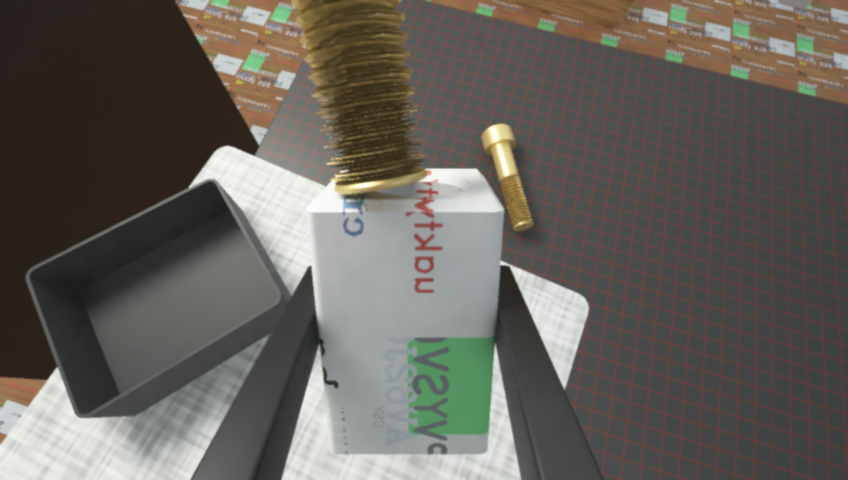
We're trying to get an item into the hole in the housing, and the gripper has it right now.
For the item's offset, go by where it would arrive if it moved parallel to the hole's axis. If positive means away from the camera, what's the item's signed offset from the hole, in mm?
-9.6 mm
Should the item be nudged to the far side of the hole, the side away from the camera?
Yes
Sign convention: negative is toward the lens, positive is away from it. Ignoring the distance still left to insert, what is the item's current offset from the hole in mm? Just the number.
-9.6
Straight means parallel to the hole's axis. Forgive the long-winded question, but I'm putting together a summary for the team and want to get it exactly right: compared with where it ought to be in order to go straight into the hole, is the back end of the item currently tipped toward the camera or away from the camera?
Away
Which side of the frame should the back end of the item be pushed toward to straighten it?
Right
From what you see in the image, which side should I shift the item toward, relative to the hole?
The right
